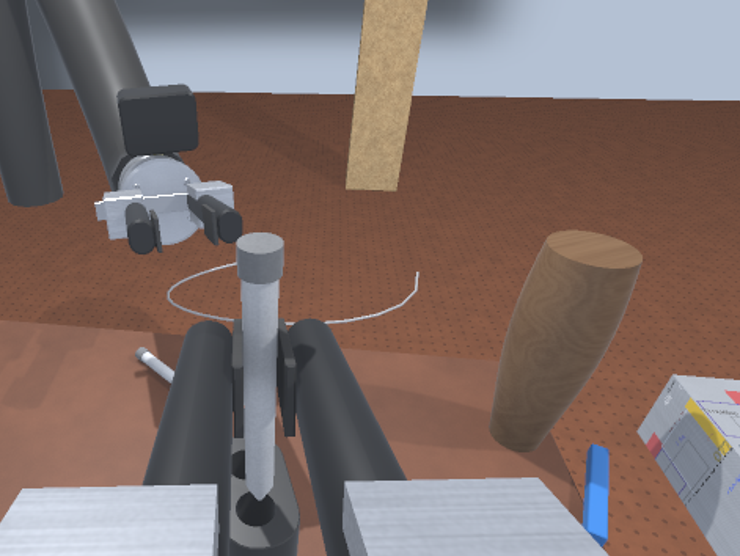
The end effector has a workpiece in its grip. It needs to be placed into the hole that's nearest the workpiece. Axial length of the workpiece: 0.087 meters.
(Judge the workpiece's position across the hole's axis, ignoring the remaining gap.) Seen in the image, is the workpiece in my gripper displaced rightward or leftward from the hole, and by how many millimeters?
Rightward, 1.2 mm

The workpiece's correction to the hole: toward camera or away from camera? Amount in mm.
Toward camera, 3.0 mm.
